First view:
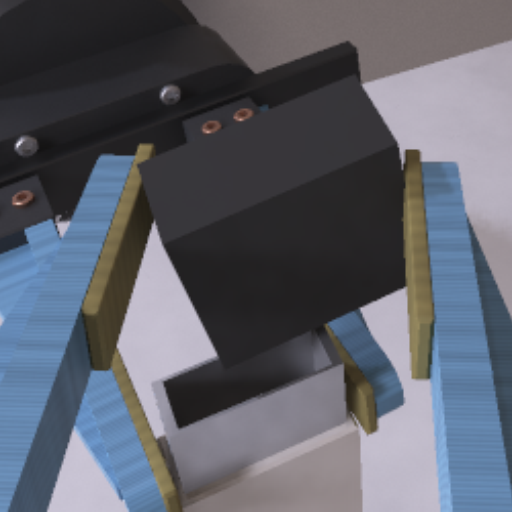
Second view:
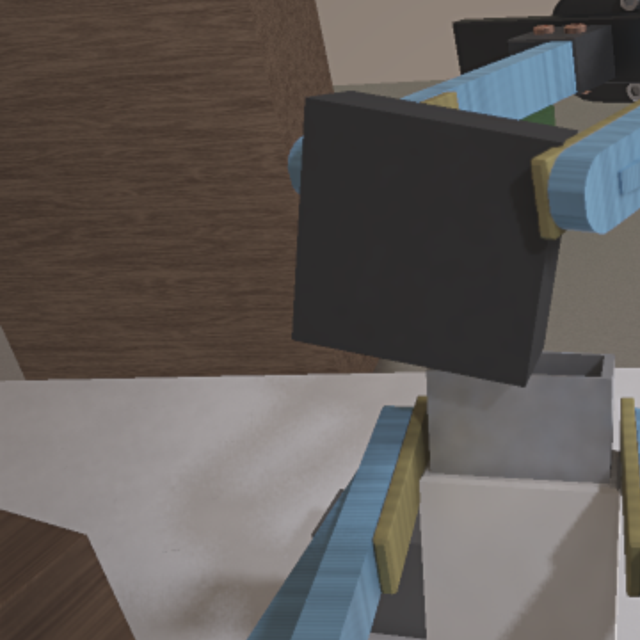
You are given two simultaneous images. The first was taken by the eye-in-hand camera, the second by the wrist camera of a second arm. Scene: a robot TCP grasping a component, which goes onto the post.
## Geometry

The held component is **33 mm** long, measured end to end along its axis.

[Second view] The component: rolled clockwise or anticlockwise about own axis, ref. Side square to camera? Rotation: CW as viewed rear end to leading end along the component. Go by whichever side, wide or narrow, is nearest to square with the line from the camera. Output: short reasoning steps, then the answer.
Across its leading end, its midline runs from [314, 323] to [535, 367]
Square to the camera, that would run from [305, 334] to [536, 355]
So it's rolled about 15° clockwise
Final answer: Clockwise
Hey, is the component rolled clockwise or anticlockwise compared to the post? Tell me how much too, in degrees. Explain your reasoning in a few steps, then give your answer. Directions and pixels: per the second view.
Across its leading end, its midline runs from [314, 323] to [535, 367]
Matched to the post, that would run from [312, 325] to [535, 366]
So it's rolled about 2° clockwise
Final answer: Clockwise, 2°
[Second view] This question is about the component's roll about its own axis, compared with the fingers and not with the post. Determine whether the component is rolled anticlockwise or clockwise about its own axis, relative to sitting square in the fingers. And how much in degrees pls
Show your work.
Across its leading end, its midline runs from [314, 323] to [535, 367]
Square in the fingers, that would run from [342, 311] to [516, 384]
So it's rolled about 24° anticlockwise
Final answer: Anticlockwise, 24°
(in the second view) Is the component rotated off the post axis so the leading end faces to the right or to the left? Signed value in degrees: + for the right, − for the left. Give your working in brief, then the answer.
Leading end at [423, 345]
30 mm back along its center line: [446, 135]
If it were straight, that would be at [413, 132]
The difference has a component of 33.4 px to the right
At about 7.73 px/mm, that's 33.4 / 7.73 = 4.3 mm
Its rear end leans asin(4.3 / 30) = 8° that way, so its leading end points to the left
Final answer: -8
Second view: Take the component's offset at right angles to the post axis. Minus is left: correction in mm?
14.4 mm
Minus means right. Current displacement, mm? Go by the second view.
14.4 mm
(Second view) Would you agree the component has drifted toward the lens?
Yes
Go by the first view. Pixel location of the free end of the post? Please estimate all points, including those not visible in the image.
[247, 373]
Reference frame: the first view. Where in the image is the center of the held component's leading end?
[309, 286]
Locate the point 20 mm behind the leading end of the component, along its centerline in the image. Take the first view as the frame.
[283, 210]
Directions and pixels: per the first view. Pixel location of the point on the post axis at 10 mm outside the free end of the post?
[241, 334]
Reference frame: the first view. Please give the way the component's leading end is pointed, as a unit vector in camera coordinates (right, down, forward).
[0.17, 0.73, 0.66]
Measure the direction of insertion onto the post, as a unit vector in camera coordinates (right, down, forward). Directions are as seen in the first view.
[0.04, 0.78, 0.62]
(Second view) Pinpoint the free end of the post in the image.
[523, 362]
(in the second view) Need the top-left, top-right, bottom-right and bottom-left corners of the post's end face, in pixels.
[441, 346], [615, 354], [612, 379], [425, 370]
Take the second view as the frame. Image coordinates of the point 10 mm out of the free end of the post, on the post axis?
[522, 299]
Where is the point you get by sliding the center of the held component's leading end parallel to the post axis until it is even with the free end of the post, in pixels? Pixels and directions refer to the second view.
[425, 376]
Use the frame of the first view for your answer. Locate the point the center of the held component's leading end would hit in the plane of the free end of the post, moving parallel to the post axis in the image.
[310, 305]
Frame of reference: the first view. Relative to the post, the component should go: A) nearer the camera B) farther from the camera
A
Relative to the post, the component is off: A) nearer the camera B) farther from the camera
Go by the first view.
B
